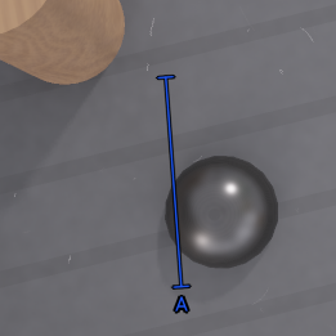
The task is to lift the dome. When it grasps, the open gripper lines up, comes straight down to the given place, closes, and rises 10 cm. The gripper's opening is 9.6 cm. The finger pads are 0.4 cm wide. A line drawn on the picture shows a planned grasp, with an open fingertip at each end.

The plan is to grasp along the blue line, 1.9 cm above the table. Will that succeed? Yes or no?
No
